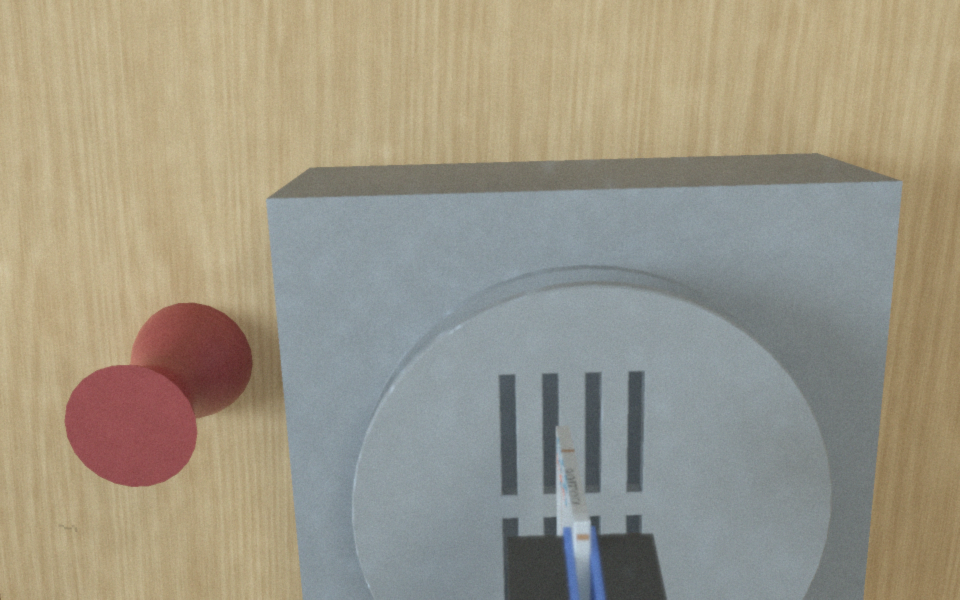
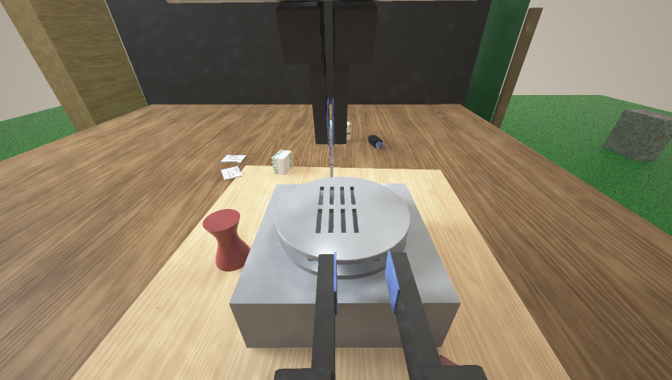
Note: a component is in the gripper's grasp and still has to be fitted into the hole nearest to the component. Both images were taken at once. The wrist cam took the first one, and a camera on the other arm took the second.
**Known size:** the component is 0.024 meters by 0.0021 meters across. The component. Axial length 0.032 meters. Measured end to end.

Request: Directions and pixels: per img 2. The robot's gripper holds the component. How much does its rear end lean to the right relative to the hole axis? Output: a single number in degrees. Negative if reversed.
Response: 0
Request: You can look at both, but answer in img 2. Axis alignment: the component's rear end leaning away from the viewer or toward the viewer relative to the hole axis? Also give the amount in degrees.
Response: 0 deg
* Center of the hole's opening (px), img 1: x=551, y=435
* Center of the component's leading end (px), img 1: x=562, y=491
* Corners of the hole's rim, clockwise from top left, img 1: x=542, y=374, x=558, y=373, x=559, y=494, x=543, y=494
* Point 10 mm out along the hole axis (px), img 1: x=555, y=458
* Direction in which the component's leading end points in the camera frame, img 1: [0.00, -0.27, 0.96]
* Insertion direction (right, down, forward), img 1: [0.00, -0.27, 0.96]
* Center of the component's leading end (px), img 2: x=331, y=169
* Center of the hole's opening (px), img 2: x=331, y=195
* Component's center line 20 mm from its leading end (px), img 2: x=331, y=143
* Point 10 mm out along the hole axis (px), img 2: x=331, y=184
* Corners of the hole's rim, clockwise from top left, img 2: x=330, y=186, x=333, y=186, x=333, y=204, x=329, y=204
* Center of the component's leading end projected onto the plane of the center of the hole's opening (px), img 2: x=332, y=195
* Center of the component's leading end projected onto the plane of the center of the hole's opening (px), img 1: x=553, y=435
